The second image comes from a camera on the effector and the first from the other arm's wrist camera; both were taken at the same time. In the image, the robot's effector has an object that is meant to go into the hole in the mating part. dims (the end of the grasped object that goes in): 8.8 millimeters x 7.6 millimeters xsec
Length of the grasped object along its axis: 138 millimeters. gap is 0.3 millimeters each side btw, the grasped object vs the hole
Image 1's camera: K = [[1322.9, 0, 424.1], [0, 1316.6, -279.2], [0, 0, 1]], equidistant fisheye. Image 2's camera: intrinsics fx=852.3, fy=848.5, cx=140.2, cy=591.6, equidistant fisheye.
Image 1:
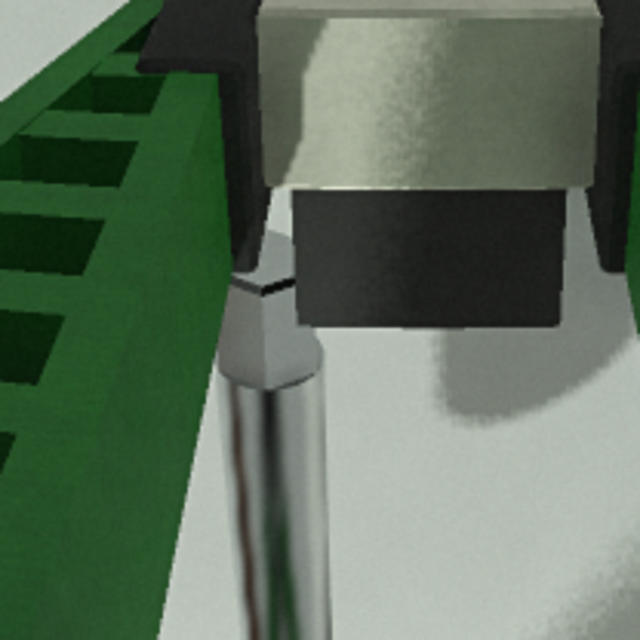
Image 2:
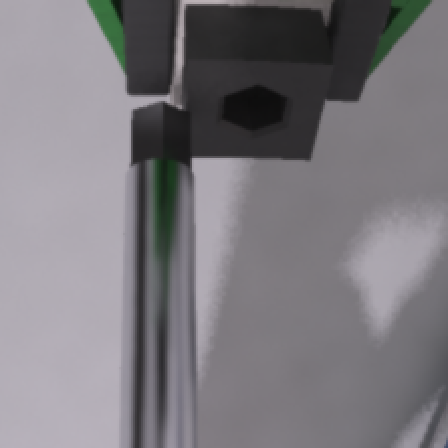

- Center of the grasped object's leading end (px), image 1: (264,256)
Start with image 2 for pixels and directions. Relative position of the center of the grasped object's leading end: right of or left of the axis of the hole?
Left
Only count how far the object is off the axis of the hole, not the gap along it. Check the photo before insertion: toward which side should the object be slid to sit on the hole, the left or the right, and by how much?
The right, 12.3 mm
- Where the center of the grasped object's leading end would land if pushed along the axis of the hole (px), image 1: (264,250)
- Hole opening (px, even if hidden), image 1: (428,257)
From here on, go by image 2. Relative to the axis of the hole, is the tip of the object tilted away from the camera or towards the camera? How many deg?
5° towards
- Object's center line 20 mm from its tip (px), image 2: (159,244)
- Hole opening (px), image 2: (254,112)
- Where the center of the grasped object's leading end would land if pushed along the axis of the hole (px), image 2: (160,114)
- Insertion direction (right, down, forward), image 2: [-0.01, -0.98, 0.20]
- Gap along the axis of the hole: 0.5 mm
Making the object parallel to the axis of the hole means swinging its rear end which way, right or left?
Right
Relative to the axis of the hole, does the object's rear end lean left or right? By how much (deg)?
2° left
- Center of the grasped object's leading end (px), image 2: (160,117)
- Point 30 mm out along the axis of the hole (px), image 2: (273,300)
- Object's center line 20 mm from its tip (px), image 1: (273,441)
